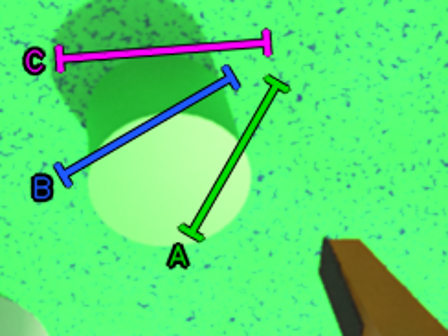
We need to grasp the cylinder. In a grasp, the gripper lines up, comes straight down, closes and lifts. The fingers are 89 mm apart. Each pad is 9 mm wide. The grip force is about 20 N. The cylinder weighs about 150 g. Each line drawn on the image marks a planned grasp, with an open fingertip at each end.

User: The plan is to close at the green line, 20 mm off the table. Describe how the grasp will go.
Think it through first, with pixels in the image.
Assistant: Open fingertips: (191, 232) and (276, 84)
Way in: clear.
The fingers overlap it by 27 mm from their tips.
They meet a corner or a slope.
That's too steep for friction to hold.
Answer: It slips out as the fingers close.
